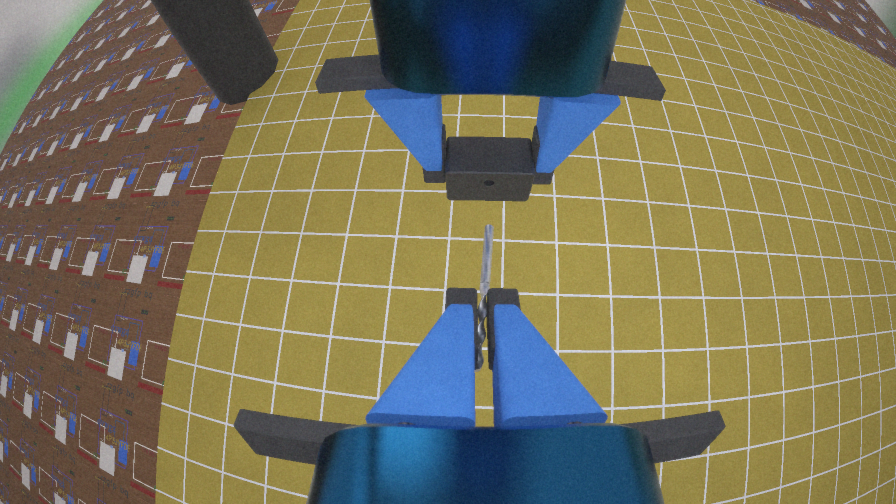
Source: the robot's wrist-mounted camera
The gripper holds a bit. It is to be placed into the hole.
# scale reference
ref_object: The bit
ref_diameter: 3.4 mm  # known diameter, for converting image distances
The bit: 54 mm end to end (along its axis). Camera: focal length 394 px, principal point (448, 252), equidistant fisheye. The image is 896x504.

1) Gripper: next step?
Swing the bit's rear end 4 deg right and 10 deg away from the camera, pivoting on its leading end. Shift the bit 6 mm away from the camera. Then slide it straight in.
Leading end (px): (489, 226)
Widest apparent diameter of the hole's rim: 11 px
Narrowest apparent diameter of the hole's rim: 6 px
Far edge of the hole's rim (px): (489, 186)
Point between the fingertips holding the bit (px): (481, 300)
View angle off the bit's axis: 53 deg
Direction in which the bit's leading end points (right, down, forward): [0.12, -0.83, 0.55]
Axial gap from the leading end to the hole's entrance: 23 mm
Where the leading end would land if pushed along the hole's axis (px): (488, 175)
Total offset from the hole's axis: 6 mm
